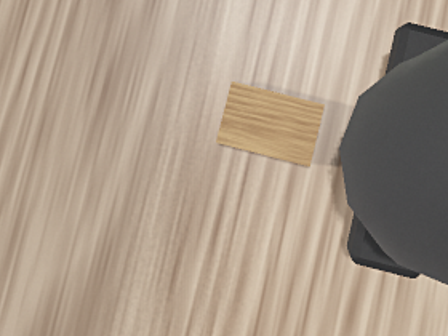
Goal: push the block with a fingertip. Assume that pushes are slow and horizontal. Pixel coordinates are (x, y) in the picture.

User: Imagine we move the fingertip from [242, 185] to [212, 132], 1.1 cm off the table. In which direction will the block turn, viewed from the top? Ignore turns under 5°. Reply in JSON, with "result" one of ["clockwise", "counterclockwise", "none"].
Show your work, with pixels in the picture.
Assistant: In the picture, it goes mostly up.
The center of mass is at [270, 122].
The push's line passes left of the center of mass.
Pushing up, left of the center of mass, turns it clockwise.
Answer: {"result": "clockwise"}
